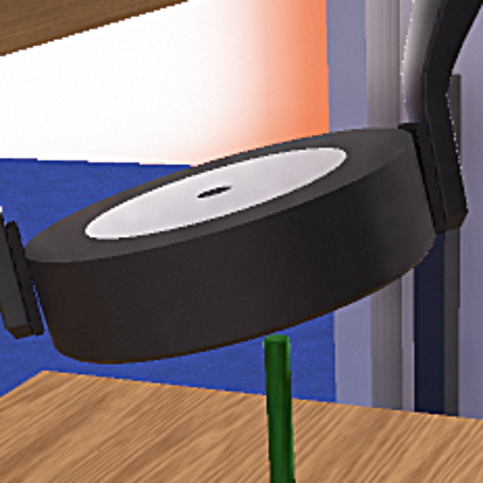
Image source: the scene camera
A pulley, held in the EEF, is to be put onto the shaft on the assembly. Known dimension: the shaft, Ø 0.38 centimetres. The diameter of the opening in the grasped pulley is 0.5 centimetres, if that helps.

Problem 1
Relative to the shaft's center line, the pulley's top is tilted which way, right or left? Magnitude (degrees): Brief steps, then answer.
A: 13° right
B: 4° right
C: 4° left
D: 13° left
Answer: Leading end at (242, 290)
10 mm back along its center line: (223, 222)
If it were straight, that would be at (238, 220)
The difference has a component of 15.9 px left
At about 7.27 px/mm, that's 15.9 / 7.27 = 2.2 mm
Its top leans asin(2.2 / 10) = 13° that way, so its leading end points right
Final answer: D
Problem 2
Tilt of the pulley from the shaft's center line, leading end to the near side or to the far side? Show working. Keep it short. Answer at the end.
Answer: Leading end at (242, 290)
10 mm back along its center line: (223, 222)
If it were straight, that would be at (238, 220)
The difference has a component of 1.0 px to the far side
At about 1.84 px/mm, that's 1.0 / 1.84 = 0.5 mm
Its top leans asin(0.5 / 10) = 3° that way, so its leading end points to the near side
Final answer: near side
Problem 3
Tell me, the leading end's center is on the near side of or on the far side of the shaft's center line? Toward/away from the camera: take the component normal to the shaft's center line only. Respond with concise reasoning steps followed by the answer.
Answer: Leading end at (242, 290), shaft at (276, 337)
Gap along the axis ≈ 8.5 mm
Pushed straight on, it lands at (245, 348)
Its miss has a component of 8.9 px to the near side
Scale that way ≈ 2.26 px/mm
Offset = 8.9 / 2.26 = 3.9 mm
Final answer: near side
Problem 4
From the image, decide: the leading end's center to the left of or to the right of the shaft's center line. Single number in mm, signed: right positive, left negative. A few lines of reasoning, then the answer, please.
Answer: Leading end at (242, 290), shaft at (276, 337)
Gap along the axis ≈ 8.5 mm
Pushed straight on, it lands at (245, 348)
Its miss has a component of 31.7 px left
Scale that way ≈ 6.99 px/mm
Offset = 31.7 / 6.99 = 4.5 mm
Final answer: -4.5
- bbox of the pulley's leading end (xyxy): [56, 223, 435, 366]
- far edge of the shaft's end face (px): (276, 333)
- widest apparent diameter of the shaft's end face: 26 px
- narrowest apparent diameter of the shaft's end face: 8 px
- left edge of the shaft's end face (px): (263, 338)
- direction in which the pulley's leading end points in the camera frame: [0.29, 0.90, 0.34]
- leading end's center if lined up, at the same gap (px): (274, 280)
